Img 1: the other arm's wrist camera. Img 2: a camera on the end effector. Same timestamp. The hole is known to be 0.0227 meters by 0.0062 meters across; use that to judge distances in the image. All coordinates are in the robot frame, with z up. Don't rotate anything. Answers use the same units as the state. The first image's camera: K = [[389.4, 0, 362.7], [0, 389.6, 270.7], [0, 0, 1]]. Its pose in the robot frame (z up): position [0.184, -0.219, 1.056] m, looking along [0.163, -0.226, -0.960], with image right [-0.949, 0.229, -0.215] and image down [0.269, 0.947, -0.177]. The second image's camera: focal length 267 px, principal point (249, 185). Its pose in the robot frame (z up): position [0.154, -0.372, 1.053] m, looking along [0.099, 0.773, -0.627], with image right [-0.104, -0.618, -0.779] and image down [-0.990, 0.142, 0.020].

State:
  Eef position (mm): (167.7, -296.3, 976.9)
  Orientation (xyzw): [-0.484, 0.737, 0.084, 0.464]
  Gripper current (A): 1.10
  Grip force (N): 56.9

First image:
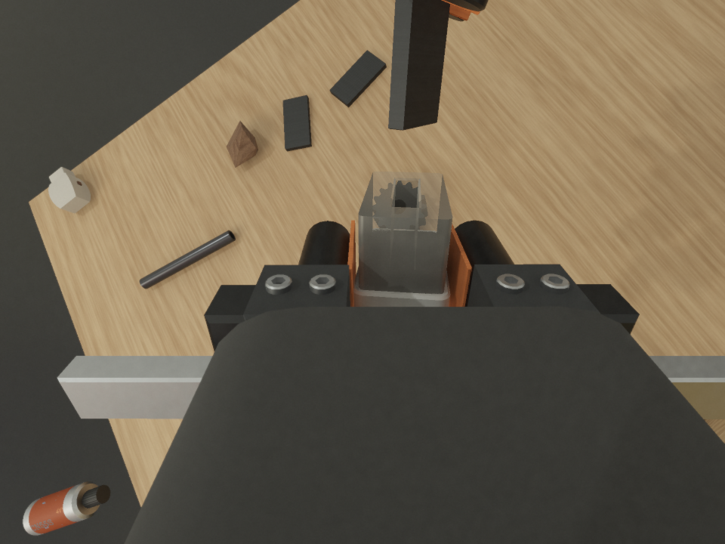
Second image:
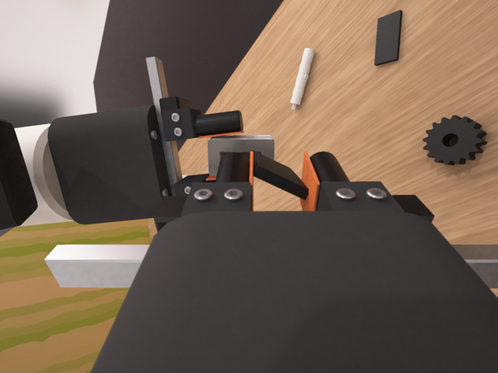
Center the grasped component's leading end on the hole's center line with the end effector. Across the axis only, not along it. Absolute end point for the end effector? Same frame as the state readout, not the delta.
(170.2, -287.2, 988.7)

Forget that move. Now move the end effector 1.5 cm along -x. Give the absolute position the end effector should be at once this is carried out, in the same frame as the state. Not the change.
(152.7, -296.3, 976.9)
